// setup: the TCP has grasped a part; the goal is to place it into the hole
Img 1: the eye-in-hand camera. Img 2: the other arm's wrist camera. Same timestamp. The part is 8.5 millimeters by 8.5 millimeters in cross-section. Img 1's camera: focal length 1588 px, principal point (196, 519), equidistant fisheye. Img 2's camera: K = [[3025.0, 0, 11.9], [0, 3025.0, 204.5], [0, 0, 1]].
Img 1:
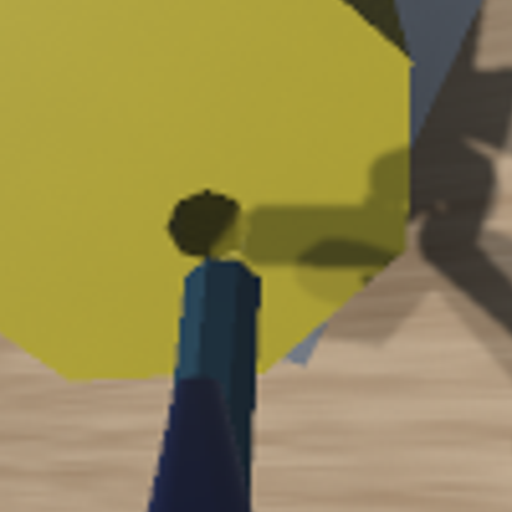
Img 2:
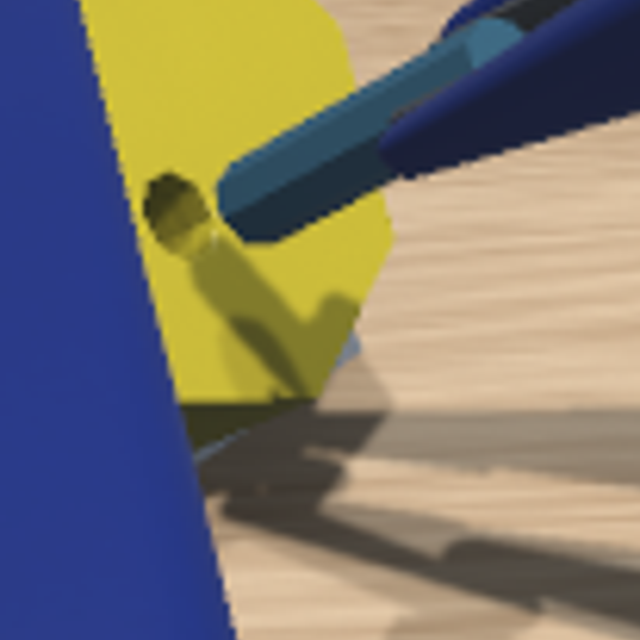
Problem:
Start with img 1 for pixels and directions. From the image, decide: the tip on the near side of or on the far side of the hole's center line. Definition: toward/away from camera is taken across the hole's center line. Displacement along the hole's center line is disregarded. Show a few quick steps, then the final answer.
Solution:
Img 1: tip at (222, 289), hole at (208, 226)
Img 2: tip at (251, 204), hole at (179, 216)
Let g be the gap along the axis, d the offset away from img 1's camera, and s the offset to the right in img 1
s ≈ 1.6 mm
In img 1 it looks 7.1 mm out along the axis: 0.51 g + 0.86 d - 0.01 s = 7.1
In img 2 it looks 6.8 mm out along the axis: 0.73 g - 0.63 d + 0.25 s = 6.8
Solving: g = 10.5 mm, d = 2.0 mm
Final answer: Far side
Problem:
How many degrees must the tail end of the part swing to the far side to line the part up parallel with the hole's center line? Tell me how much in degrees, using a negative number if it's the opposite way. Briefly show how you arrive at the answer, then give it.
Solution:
If it were straight, the part would be seen about 33° from end-on
It's seen about 37° from end-on
Its tail end leans 37 - 33 = 4° to the far side, so its tip points to the near side
Final answer: -4
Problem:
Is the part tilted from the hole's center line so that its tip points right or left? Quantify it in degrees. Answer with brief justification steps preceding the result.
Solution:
Tip at (222, 289)
10 mm back along its center line: (218, 345)
If it were straight, that would be at (223, 339)
The difference has a component of 5.1 px left
At about 9.25 px/mm, that's 5.1 / 9.25 = 0.6 mm
Its tail end leans asin(0.6 / 10) = 3° that way, so its tip points right
Final answer: 3 deg right
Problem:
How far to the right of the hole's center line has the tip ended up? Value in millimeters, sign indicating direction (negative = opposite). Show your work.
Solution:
Tip at (222, 289), hole at (208, 226)
Gap along the axis ≈ 10.5 mm
Pushed straight in, it lands at (222, 241)
Its miss has a component of 13.6 px right
Scale that way ≈ 8.47 px/mm
Offset = 13.6 / 8.47 = 1.6 mm
Final answer: +1.6
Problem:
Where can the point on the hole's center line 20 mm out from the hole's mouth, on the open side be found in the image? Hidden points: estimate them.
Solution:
(208, 321)
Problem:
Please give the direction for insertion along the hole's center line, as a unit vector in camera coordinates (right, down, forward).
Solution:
[0.01, -0.66, 0.75]
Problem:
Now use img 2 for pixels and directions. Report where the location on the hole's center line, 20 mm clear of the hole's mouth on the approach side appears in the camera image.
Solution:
(314, 145)
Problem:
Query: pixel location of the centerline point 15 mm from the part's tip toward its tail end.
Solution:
(345, 152)
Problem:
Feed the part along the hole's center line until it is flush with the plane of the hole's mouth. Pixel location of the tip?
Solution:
(182, 240)
